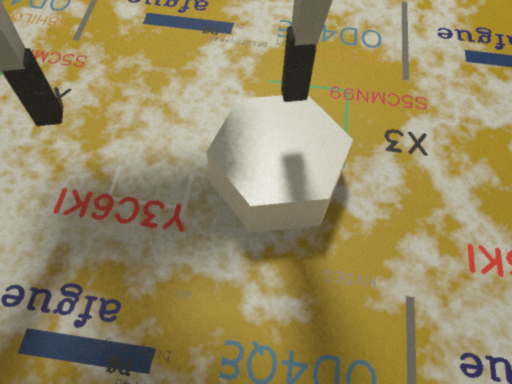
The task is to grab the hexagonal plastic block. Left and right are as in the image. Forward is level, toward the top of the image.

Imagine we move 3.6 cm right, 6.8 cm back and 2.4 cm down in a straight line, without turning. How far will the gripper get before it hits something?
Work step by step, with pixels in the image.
Path of the gripper's tip: [174, 106] to [269, 301]
Height above the table: 5.1 cm to 2.7 cm
Nothing is in the way.
Answer: All the way
